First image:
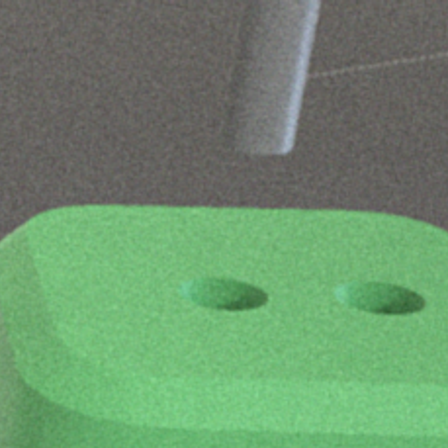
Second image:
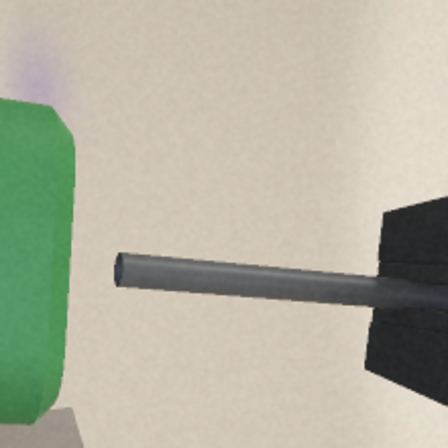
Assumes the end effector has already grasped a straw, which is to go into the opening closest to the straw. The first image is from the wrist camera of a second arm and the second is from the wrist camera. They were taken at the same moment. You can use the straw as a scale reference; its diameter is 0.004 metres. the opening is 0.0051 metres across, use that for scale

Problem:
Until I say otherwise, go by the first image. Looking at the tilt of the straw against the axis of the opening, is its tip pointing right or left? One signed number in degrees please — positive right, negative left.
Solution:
0

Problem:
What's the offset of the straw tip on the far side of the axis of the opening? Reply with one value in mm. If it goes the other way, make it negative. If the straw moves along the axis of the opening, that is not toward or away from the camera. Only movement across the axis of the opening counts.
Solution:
0.1

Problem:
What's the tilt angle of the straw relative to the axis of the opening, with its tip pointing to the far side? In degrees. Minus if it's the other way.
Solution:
0
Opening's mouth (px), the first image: (223, 293)
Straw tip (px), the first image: (255, 143)
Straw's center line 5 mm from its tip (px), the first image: (271, 54)
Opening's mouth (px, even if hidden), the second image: (40, 262)
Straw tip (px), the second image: (118, 269)
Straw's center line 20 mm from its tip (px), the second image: (273, 283)
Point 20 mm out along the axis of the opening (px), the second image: (204, 277)
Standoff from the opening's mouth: 9.1 mm
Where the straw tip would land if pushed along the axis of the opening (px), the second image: (41, 262)
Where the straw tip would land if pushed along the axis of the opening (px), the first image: (229, 293)
